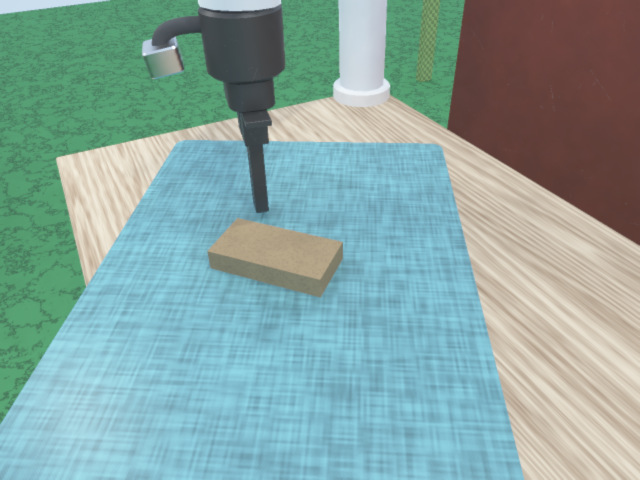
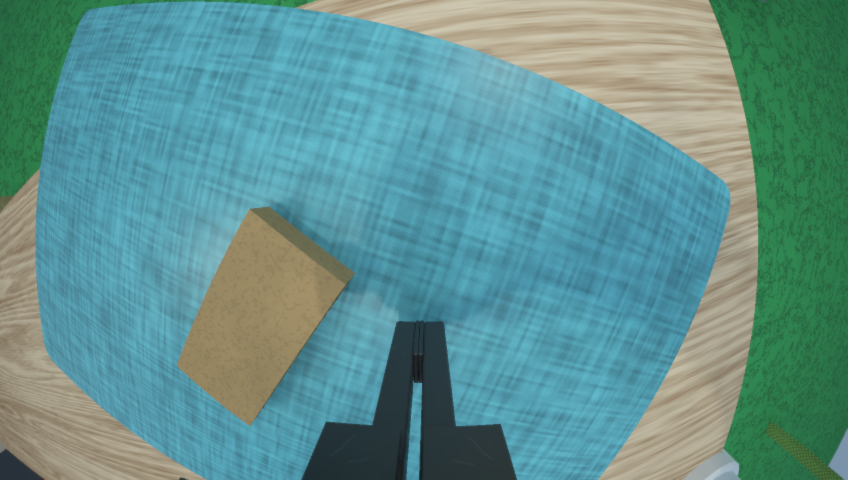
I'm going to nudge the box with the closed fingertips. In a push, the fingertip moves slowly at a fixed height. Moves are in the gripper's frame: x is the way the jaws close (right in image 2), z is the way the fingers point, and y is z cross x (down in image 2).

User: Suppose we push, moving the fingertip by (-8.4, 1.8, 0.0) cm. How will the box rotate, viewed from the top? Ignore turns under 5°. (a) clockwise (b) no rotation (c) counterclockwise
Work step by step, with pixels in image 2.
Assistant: The push goes from (420, 333) to (272, 356).
In image 2, it goes mostly left.
The center of mass is at (252, 326).
The push's line passes below the center of mass.
Pushing left, below the center of mass, turns it clockwise.
Answer: a
